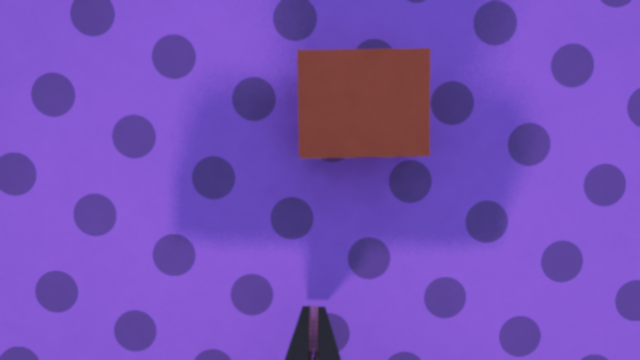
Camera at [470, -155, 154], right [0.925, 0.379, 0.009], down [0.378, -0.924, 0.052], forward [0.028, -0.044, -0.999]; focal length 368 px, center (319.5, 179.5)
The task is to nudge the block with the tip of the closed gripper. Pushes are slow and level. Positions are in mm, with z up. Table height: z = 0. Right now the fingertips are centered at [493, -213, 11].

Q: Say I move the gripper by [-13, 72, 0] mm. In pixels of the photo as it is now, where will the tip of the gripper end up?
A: [352, 137]

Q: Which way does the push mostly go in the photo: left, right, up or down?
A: up

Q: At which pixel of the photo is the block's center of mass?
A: [359, 109]

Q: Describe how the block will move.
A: It slides along with almost no turn.
